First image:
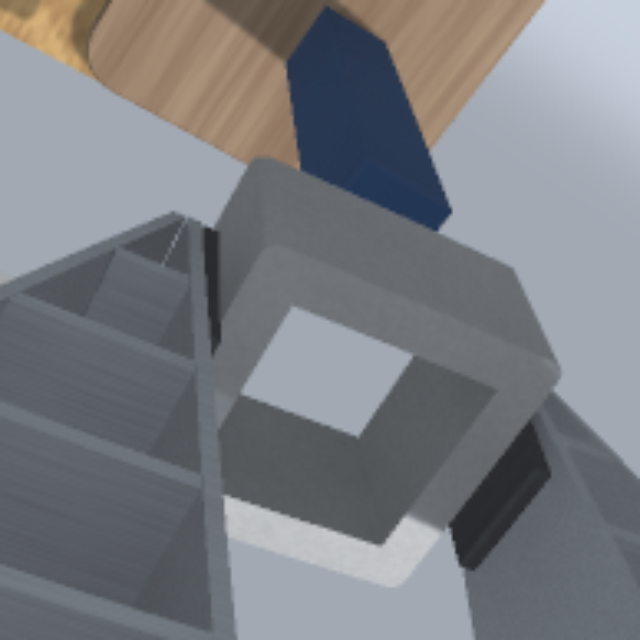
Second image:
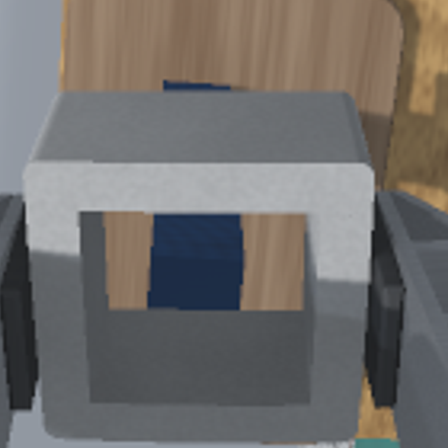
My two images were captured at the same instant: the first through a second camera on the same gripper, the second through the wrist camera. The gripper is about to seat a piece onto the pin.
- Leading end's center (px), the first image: (320, 330)
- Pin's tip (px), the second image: (194, 298)
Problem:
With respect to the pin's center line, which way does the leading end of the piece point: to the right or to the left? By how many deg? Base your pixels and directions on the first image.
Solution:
Left, 1.5°
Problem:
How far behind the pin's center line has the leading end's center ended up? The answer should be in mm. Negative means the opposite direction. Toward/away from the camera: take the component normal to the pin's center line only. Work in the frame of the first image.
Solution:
9.0
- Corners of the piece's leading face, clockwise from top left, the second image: (52, 89), (355, 90), (343, 344), (68, 342)
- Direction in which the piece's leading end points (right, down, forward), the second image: [0.04, -0.23, 0.97]
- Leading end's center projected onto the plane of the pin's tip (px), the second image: (204, 207)
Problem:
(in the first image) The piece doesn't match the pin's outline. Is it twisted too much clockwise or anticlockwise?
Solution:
anticlockwise
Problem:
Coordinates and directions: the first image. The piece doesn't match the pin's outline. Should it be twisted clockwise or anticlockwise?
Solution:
clockwise
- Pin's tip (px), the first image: (381, 226)
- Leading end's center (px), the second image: (204, 225)
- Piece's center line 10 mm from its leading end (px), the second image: (202, 268)
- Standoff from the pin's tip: 4.7 mm
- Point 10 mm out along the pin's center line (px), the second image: (194, 342)
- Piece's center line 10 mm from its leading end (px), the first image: (330, 382)
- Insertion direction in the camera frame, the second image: [0.00, -0.23, 0.97]
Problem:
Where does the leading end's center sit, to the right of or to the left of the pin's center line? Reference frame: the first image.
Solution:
Left
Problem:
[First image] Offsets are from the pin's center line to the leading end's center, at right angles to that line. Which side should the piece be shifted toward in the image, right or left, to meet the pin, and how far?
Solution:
Right, 9.0 mm
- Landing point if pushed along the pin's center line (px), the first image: (317, 309)
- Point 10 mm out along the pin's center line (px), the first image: (393, 270)
